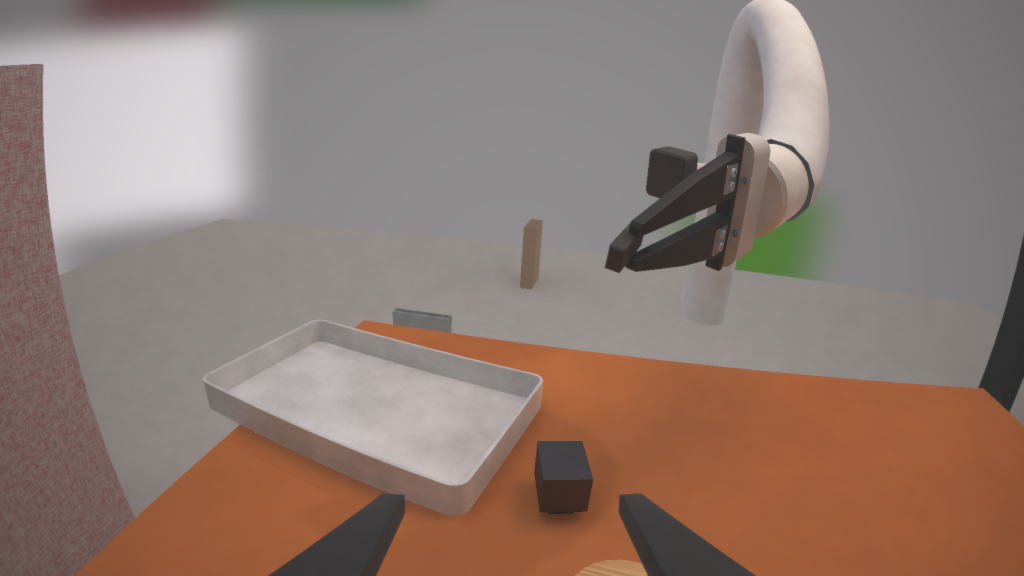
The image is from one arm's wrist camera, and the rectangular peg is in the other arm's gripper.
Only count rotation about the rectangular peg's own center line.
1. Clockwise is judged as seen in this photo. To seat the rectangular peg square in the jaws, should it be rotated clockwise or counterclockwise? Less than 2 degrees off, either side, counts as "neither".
Counterclockwise
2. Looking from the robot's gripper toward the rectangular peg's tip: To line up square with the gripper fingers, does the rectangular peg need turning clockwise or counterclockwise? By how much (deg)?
6 degrees clockwise
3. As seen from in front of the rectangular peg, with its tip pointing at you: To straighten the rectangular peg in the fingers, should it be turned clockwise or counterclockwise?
Counterclockwise
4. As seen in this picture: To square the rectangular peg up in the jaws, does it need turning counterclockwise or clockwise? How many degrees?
6 degrees counterclockwise
